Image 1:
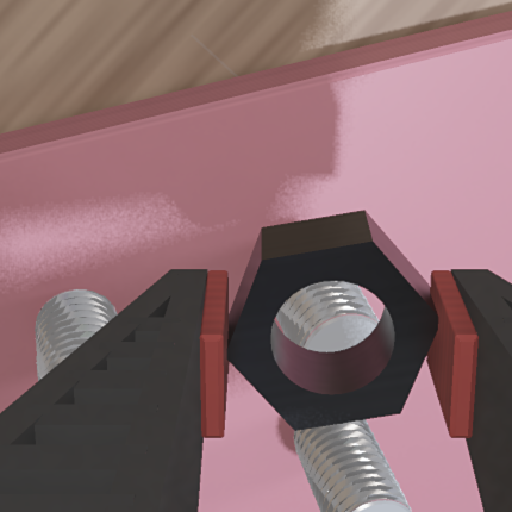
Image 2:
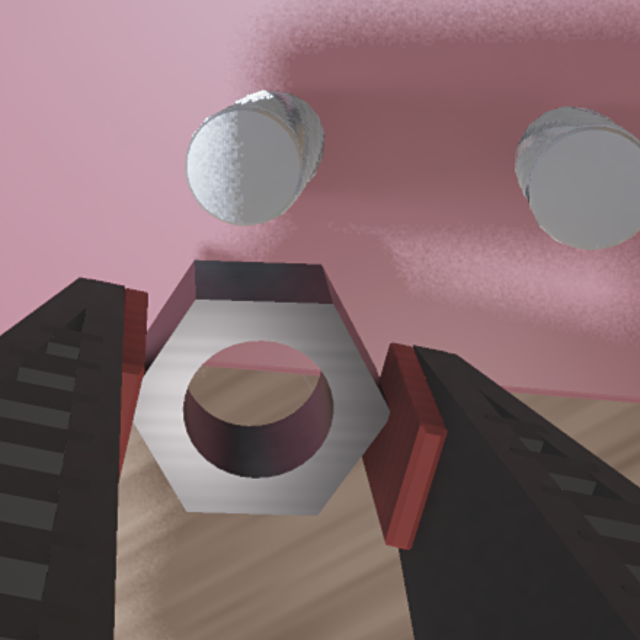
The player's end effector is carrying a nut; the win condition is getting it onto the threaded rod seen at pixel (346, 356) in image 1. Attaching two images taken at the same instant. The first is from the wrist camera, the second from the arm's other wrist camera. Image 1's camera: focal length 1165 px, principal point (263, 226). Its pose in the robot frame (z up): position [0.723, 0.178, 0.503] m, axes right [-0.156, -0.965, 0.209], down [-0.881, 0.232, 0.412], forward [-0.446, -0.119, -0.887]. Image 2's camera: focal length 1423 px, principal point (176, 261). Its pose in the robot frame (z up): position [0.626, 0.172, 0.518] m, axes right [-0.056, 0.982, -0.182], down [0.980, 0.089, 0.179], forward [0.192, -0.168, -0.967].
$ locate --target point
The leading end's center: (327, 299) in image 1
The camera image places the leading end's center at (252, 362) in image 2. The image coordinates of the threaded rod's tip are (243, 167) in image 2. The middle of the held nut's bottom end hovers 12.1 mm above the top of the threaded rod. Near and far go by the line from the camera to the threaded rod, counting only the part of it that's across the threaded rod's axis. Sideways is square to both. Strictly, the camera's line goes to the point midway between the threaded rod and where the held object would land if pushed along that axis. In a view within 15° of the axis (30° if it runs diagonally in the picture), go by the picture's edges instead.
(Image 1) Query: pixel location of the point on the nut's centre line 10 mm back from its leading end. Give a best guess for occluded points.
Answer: (332, 337)
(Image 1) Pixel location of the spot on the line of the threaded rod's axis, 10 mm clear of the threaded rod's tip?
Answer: (369, 400)
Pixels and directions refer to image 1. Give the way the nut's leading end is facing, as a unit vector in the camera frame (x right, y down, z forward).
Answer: [0.00, -0.32, 0.95]
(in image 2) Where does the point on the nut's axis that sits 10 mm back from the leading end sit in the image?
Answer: (258, 409)
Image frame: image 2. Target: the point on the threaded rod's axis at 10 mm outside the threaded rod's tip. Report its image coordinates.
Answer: (227, 180)
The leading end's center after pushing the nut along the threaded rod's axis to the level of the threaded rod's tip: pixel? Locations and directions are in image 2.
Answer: (268, 331)
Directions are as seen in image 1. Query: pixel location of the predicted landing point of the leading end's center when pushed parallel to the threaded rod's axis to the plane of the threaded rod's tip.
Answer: (301, 252)
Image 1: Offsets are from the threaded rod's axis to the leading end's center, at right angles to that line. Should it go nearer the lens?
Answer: No
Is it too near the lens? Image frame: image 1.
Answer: Yes
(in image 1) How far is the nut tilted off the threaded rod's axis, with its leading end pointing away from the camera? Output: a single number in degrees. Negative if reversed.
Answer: 11
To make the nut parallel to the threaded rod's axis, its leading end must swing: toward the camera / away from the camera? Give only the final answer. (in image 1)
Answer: toward
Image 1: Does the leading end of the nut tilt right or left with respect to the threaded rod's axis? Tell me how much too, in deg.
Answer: right, 8°
